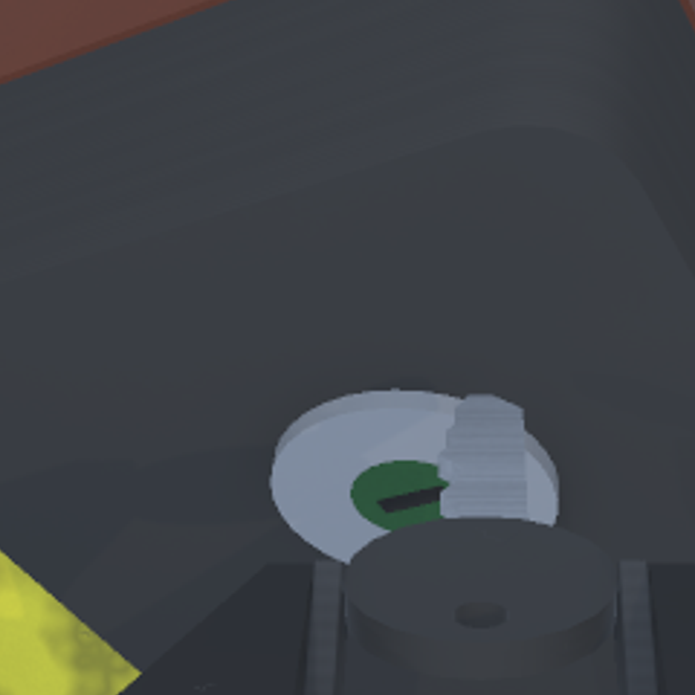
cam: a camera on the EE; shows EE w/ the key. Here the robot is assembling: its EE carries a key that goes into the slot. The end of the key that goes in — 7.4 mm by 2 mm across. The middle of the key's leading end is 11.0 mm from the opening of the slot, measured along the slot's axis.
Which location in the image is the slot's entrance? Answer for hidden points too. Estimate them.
(413, 499)

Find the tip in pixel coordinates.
(480, 406)

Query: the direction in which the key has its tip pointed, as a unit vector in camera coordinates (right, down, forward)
[0.00, -0.49, 0.87]

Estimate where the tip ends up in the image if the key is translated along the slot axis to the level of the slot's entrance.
(490, 312)

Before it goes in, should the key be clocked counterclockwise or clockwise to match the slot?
counterclockwise

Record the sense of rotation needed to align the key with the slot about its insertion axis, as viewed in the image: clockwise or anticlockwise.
anticlockwise

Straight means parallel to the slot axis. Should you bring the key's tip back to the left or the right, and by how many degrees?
The right, 2°

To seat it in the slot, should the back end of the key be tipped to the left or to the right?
left

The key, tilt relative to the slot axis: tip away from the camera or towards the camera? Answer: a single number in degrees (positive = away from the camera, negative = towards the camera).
29

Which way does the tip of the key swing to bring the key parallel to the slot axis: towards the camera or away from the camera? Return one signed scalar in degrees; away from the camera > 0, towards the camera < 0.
-29

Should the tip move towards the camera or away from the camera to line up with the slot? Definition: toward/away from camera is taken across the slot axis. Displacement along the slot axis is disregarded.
Away

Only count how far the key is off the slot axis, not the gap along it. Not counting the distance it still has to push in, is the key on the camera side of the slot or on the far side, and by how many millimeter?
On the camera side, 30.6 mm.
